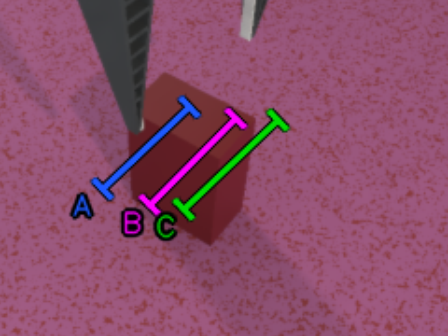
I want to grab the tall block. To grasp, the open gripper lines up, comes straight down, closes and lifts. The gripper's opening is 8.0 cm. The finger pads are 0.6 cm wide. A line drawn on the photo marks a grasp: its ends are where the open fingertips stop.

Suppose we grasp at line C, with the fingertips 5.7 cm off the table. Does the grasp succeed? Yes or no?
Yes
